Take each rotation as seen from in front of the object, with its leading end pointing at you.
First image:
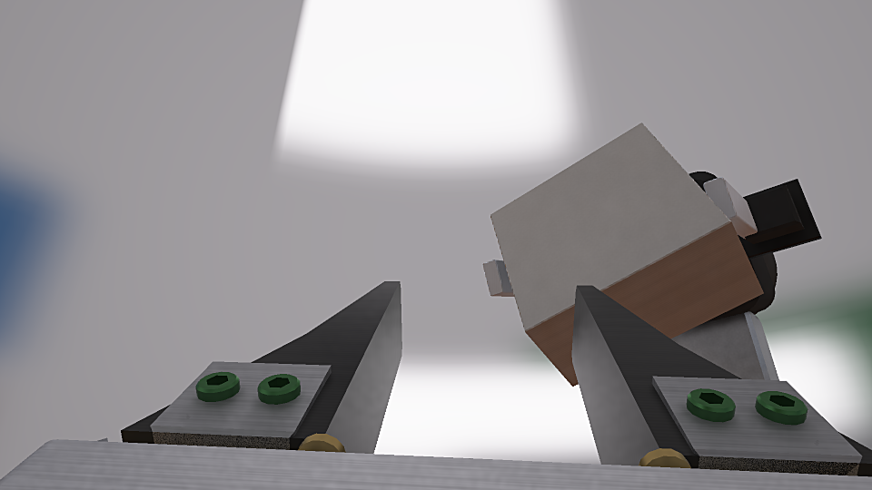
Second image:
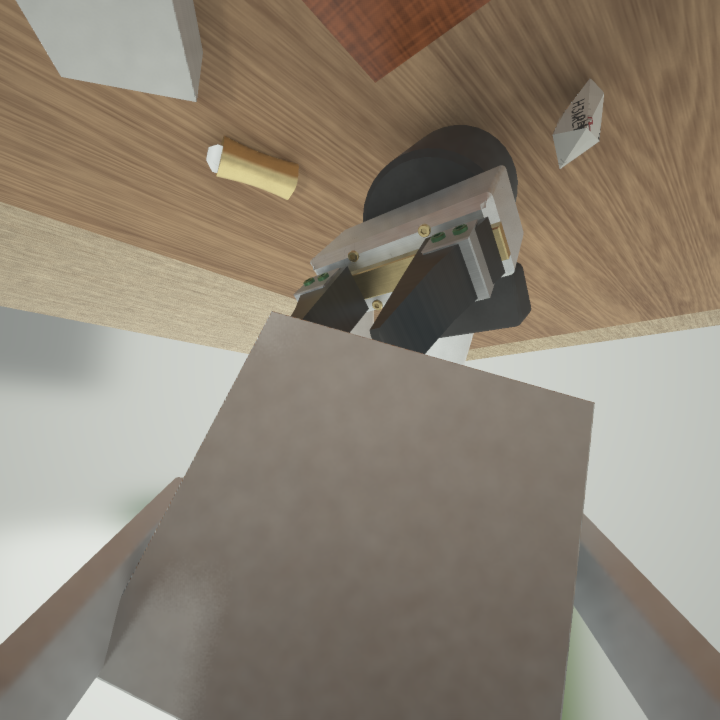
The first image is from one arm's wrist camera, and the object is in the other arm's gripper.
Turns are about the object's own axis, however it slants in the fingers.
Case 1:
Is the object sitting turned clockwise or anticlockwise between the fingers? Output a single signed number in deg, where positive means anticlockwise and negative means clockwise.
18
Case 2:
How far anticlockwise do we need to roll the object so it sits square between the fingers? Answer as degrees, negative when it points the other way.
-18
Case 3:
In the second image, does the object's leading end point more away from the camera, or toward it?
away
